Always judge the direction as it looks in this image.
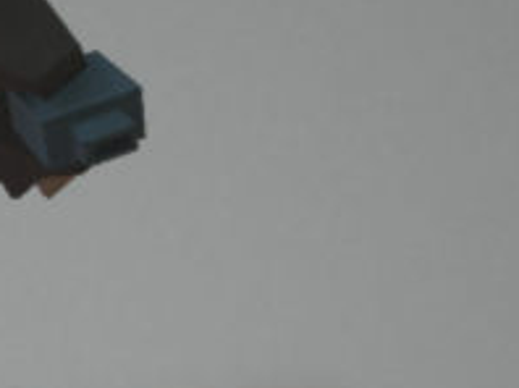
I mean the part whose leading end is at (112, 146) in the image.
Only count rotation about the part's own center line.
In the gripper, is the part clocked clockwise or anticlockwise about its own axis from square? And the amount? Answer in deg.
17° clockwise
